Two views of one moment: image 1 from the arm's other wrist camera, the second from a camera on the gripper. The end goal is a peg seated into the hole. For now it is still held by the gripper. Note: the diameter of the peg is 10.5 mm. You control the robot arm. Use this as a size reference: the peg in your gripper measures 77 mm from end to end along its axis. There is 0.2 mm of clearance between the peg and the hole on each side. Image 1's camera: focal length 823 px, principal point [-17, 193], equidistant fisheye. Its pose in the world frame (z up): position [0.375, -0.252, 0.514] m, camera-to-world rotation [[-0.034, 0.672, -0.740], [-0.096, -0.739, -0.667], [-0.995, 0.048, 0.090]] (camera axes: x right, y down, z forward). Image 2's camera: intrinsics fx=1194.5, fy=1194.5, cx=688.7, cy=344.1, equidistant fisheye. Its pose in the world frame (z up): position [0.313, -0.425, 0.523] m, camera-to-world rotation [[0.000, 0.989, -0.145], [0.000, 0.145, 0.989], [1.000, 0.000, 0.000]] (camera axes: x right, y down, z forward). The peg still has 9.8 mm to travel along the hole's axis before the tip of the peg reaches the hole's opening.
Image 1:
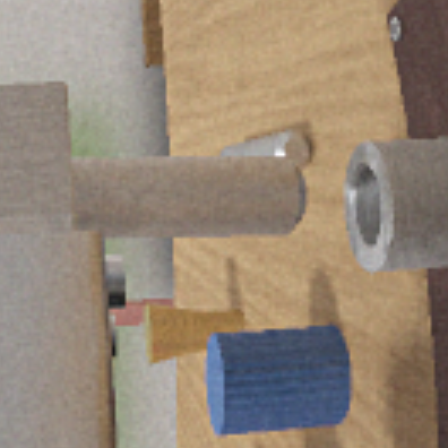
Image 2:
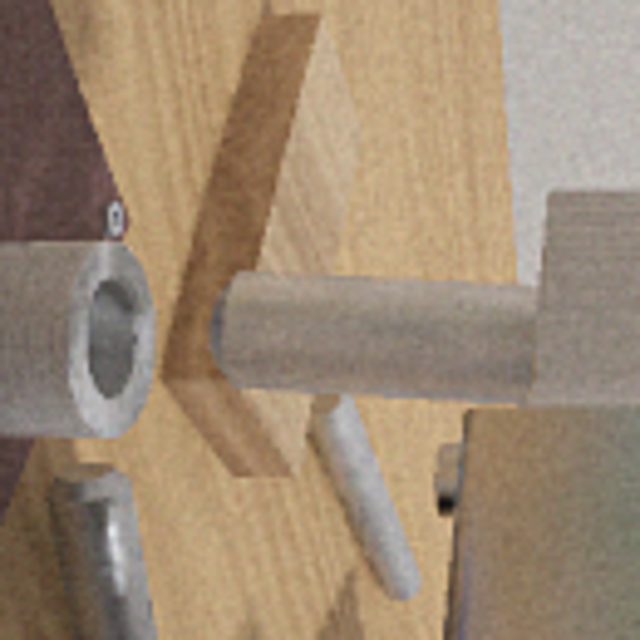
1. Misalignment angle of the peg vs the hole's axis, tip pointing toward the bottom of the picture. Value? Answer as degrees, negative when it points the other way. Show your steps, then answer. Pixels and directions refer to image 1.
Tip at [297, 195]
20 mm back along its center line: [153, 197]
If it were straight, that would be at [151, 203]
The difference has a component of 5.1 px toward the top of the picture
At about 7.73 px/mm, that's 5.1 / 7.73 = 0.7 mm
Its rear end leans asin(0.7 / 20) = 2° that way, so its tip points toward the bottom of the picture
Answer: 2
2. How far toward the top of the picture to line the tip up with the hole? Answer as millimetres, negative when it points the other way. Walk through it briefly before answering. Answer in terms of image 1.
Tip at [297, 195], hole at [365, 207]
Gap along the axis ≈ 9.8 mm
Pushed straight in, it lands at [365, 192]
Its miss has a component of 14.8 px toward the top of the picture
Scale that way ≈ 7.39 px/mm
Offset = 14.8 / 7.39 = 2.0 mm
Answer: -2.0
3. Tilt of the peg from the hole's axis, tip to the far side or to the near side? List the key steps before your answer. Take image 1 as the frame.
If it were straight, the peg would be seen about 73° from end-on
It's seen about 68° from end-on
Its rear end leans 73 - 68 = 5° to the near side, so its tip points to the far side
Answer: Far side
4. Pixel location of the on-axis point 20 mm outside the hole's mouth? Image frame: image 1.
[225, 214]
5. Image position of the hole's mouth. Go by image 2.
[116, 339]
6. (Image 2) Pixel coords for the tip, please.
[221, 328]
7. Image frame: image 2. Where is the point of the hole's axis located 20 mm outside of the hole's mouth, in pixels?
[321, 338]
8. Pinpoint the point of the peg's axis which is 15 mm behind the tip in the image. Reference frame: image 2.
[383, 337]
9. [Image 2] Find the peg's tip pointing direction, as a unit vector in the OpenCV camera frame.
[-1.00, -0.05, -0.08]
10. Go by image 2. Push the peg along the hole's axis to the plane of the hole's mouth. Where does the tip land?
[125, 329]
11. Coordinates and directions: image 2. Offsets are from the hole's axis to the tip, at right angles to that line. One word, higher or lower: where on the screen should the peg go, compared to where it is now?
lower
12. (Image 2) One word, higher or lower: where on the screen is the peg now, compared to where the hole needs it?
higher
